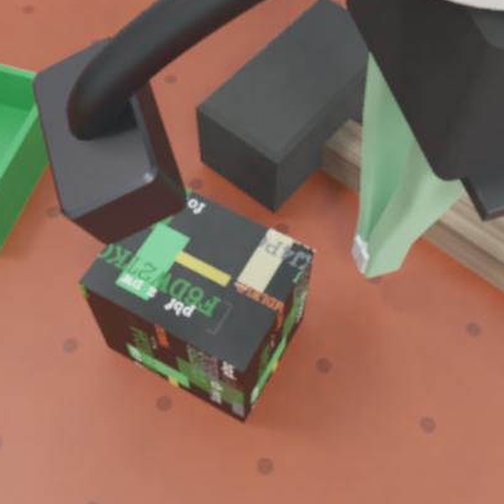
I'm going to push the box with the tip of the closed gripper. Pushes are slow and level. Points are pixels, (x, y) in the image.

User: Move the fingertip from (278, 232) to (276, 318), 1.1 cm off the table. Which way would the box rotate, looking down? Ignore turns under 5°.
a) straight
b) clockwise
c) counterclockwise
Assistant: b
